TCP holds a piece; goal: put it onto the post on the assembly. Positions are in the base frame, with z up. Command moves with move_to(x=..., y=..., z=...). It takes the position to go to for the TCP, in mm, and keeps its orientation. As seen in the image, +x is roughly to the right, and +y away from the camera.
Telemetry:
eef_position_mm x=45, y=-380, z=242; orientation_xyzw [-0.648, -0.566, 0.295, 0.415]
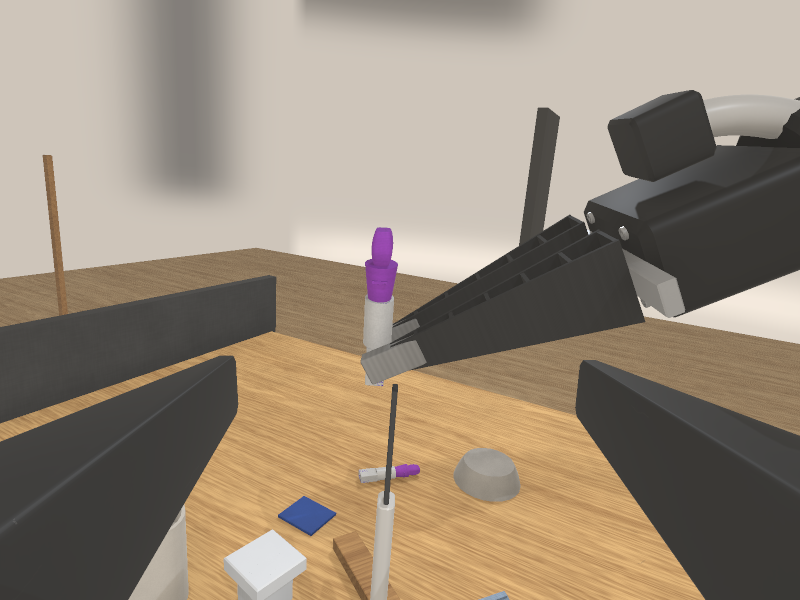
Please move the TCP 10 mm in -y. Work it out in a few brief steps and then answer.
Now at x=45, y=-380, z=242
Move by x=0, y=-10, z=0
x: 45 + 0 = 45
y: -380 - 10 = -390
z: 242 + 0 = 242
So: move_to(x=45, y=-390, z=242)
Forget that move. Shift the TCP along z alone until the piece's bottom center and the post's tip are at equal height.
move_to(x=45, y=-380, z=241)
